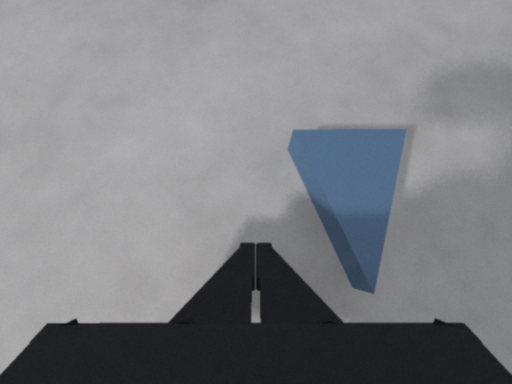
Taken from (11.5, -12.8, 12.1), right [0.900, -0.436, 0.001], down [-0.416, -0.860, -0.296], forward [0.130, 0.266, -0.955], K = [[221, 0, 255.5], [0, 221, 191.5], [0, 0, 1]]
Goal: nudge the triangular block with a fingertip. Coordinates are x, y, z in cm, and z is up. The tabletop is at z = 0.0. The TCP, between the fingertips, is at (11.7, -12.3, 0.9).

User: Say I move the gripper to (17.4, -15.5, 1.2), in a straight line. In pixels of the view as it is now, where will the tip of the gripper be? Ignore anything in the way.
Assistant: (394, 257)

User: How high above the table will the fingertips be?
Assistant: 1.2 cm

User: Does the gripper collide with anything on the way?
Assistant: Yes.

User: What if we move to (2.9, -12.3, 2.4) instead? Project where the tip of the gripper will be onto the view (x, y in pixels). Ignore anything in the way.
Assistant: (43, 352)

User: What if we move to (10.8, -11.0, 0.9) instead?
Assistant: (228, 232)
